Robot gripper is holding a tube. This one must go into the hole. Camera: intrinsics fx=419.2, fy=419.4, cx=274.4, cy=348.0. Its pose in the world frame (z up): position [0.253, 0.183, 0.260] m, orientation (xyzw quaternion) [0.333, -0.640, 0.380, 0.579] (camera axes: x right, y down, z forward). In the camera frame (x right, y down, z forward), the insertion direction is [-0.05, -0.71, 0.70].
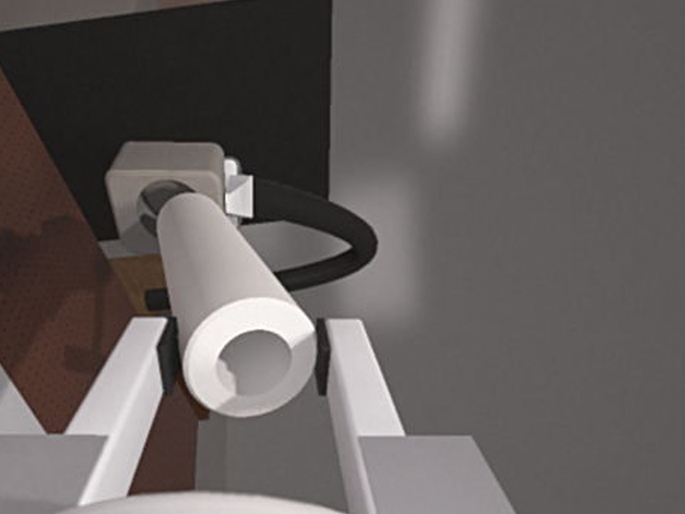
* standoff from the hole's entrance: 9.1 mm
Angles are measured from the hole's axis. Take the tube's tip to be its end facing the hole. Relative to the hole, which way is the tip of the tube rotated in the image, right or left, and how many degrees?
Left, 8 degrees
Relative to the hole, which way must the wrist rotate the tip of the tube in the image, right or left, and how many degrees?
Right, 8 degrees
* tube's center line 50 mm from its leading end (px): (205, 258)
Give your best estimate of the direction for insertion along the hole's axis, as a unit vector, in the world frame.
[0.28, -0.96, 0.00]
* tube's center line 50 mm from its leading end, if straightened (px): (182, 285)
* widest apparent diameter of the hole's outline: 73 px
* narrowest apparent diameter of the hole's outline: 61 px
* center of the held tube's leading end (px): (192, 228)
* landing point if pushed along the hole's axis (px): (193, 220)
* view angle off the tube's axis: 16°
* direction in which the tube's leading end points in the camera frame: [-0.28, -0.49, 0.82]
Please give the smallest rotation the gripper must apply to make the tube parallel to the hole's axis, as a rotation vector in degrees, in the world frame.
[-15, -4, 13]
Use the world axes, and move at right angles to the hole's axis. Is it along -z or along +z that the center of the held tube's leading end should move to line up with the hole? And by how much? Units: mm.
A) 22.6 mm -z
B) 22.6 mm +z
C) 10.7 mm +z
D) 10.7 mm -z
D
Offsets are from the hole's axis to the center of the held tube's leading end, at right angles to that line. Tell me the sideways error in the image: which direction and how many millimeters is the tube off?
Right, 12.0 mm
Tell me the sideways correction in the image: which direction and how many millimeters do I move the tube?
Left, 12.0 mm
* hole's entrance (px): (172, 213)
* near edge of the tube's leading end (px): (198, 193)
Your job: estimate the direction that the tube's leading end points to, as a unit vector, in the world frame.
[0.06, -0.96, -0.26]
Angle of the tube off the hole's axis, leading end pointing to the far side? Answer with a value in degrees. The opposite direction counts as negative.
18
